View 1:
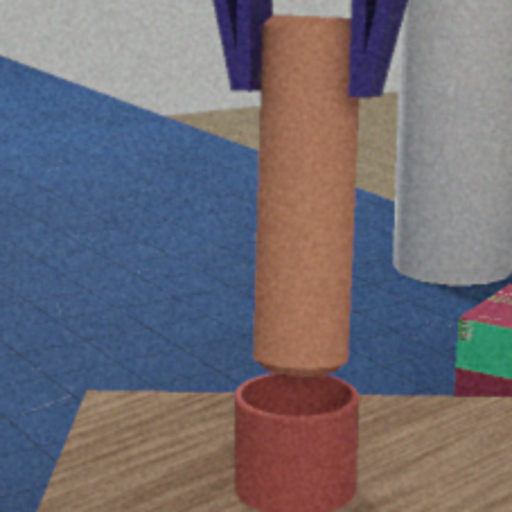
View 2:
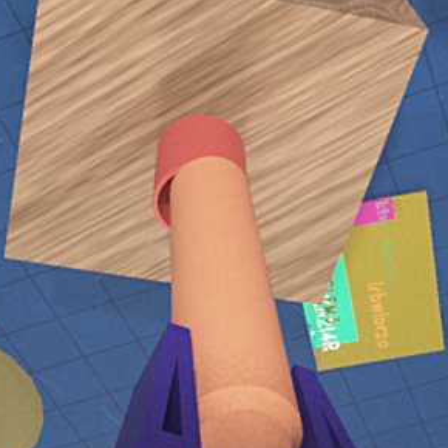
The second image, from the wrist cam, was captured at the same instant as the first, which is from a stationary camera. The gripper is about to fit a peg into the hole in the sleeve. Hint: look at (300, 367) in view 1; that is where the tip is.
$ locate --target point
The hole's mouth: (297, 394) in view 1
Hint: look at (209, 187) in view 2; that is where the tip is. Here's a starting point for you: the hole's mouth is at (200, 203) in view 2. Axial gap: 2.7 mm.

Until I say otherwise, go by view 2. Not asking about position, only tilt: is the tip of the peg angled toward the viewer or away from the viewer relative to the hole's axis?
away
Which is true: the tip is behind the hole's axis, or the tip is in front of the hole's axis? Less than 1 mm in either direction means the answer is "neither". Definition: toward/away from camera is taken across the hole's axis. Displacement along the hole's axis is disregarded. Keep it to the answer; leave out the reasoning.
in front
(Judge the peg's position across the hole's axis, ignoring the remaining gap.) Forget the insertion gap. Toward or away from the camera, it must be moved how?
Away from the camera
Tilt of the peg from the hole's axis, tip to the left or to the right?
left
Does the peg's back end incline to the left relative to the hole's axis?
no
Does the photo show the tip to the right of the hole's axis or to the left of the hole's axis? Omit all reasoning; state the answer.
right
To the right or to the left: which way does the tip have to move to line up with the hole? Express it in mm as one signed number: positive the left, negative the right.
2
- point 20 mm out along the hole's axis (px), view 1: (298, 297)
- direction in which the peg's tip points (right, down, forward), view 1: [-0.04, 0.97, 0.22]
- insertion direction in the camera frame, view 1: [-0.02, 0.93, 0.37]
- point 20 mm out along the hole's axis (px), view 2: (200, 265)
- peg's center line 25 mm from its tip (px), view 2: (217, 254)
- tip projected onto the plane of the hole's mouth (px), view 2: (209, 180)
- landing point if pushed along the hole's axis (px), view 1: (300, 379)
